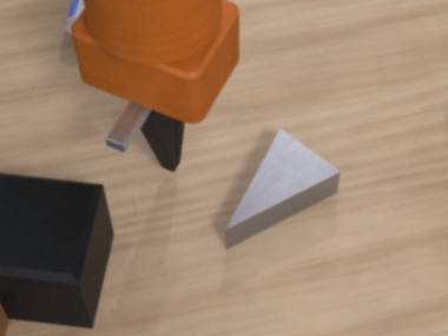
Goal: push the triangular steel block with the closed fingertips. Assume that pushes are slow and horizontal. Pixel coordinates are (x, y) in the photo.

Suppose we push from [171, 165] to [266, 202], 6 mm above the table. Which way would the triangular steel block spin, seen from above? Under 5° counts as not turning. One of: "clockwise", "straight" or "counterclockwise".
counterclockwise
